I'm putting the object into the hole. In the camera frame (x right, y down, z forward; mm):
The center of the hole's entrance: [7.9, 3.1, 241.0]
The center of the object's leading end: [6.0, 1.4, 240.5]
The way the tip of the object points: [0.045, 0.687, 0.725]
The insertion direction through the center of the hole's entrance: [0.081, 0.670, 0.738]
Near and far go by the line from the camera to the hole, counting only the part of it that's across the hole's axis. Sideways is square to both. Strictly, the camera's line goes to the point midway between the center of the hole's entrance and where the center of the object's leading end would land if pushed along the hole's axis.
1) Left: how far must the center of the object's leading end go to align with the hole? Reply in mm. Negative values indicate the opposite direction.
-1.7
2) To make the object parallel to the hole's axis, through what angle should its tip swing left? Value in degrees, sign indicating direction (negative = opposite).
-2
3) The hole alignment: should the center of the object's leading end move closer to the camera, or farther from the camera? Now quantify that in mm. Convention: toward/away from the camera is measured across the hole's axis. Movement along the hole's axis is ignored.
closer, 1.0 mm
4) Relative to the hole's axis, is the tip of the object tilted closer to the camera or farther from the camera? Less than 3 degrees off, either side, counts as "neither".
neither
